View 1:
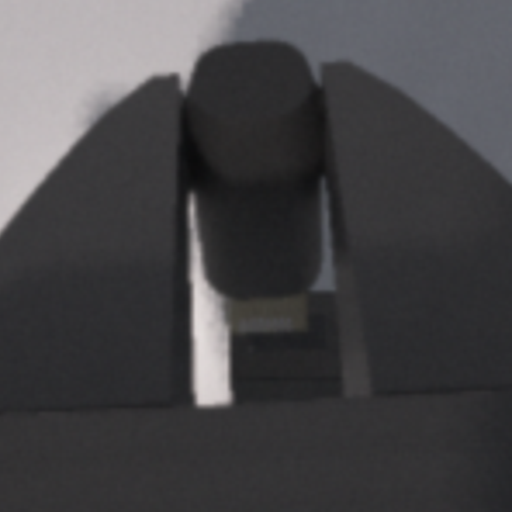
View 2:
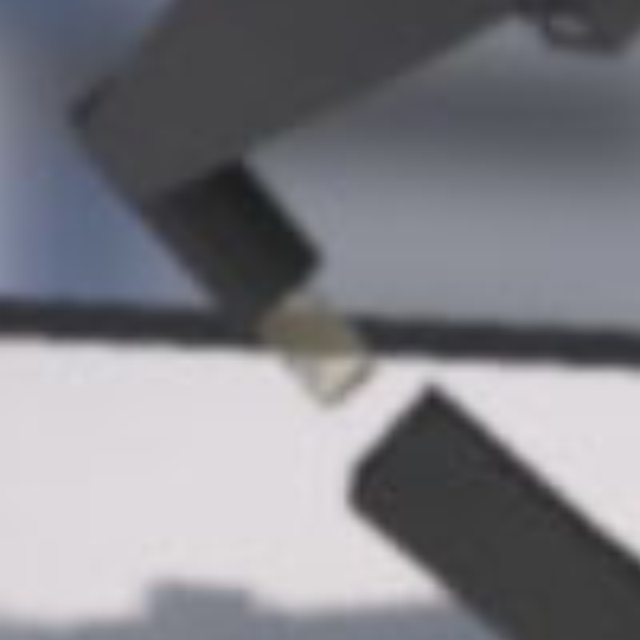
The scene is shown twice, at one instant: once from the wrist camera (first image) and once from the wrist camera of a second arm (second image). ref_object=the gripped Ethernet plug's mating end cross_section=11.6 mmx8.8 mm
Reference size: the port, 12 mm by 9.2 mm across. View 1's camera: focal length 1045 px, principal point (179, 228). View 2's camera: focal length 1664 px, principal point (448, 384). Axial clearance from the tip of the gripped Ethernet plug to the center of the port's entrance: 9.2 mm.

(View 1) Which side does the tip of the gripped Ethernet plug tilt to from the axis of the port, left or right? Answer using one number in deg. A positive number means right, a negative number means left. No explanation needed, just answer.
1

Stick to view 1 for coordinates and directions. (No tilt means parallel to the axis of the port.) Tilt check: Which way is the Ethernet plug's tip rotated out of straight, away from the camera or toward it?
The tip is rotated 9° away from the camera.

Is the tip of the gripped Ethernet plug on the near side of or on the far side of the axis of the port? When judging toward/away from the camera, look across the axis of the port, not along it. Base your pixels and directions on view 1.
Near side

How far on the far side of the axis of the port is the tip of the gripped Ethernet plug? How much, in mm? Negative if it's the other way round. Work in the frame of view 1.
-4

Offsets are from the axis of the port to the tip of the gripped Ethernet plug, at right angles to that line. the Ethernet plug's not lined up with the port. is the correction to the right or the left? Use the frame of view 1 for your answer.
to the right

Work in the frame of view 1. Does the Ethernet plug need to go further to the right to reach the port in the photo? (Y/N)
Y
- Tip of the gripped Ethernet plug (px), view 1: (265, 313)
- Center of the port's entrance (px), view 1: (288, 332)
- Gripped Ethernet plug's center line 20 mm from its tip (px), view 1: (260, 235)
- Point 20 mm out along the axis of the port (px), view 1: (288, 244)
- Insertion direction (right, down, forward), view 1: [0.07, 0.71, 0.70]
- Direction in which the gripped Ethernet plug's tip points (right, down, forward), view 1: [0.10, 0.59, 0.80]
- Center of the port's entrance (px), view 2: (389, 440)
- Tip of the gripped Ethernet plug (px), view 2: (356, 381)
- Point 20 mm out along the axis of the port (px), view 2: (276, 343)
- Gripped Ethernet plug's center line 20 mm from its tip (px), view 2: (257, 265)
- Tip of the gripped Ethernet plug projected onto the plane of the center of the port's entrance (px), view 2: (408, 425)
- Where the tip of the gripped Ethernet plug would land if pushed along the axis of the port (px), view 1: (266, 352)
